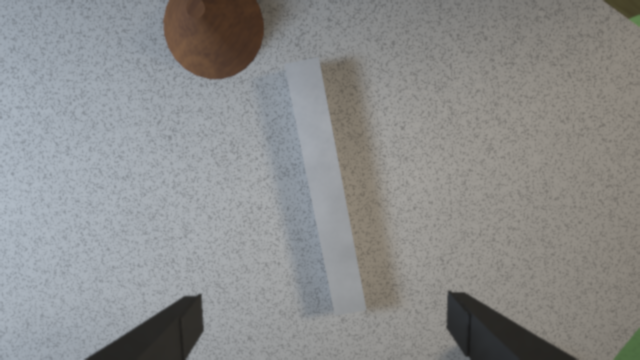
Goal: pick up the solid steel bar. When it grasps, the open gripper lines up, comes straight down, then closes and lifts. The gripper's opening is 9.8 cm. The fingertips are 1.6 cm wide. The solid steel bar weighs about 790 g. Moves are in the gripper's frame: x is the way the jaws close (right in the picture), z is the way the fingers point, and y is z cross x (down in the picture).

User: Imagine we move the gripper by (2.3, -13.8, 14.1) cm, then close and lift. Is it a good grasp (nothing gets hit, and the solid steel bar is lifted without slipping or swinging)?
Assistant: No.

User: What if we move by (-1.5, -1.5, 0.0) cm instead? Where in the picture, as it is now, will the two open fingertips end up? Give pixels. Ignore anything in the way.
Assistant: (163, 277) and (410, 274)

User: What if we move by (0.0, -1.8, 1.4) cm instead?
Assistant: (212, 256) and (435, 253)
